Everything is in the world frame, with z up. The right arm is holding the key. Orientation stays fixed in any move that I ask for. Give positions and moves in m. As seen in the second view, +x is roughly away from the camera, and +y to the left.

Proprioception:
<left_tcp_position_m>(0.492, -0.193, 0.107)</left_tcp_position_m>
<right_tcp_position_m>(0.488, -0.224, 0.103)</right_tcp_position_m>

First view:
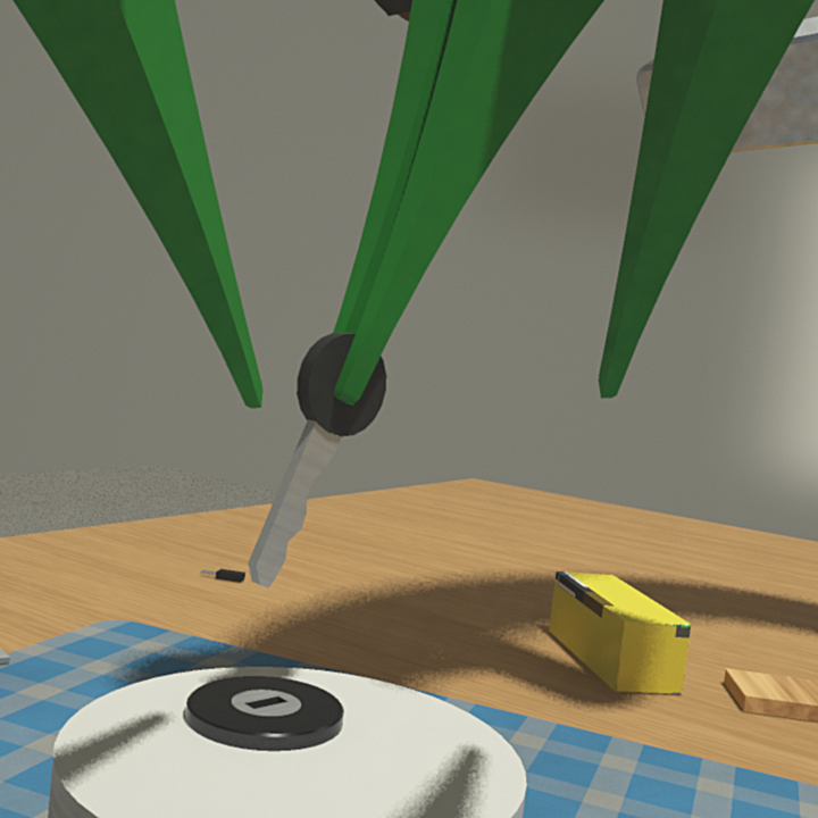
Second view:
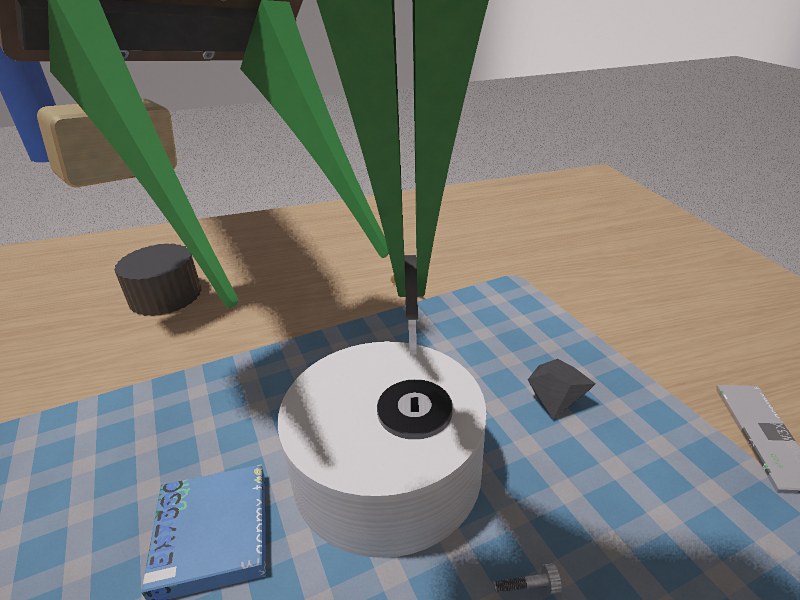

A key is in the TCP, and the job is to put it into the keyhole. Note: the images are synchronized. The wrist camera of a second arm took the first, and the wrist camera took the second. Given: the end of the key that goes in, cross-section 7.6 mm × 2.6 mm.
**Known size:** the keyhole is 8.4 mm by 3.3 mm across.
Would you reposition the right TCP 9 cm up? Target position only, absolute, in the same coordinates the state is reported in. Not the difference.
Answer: (0.488, -0.224, 0.193)
